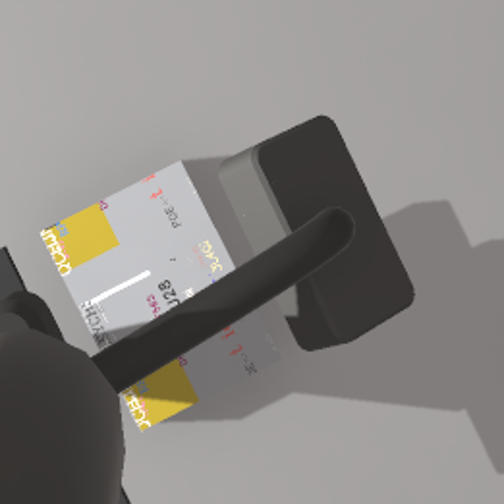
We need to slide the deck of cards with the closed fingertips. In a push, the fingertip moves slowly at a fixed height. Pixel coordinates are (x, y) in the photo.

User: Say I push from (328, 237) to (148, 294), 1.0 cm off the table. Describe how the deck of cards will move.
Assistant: It slides along with almost no turn.
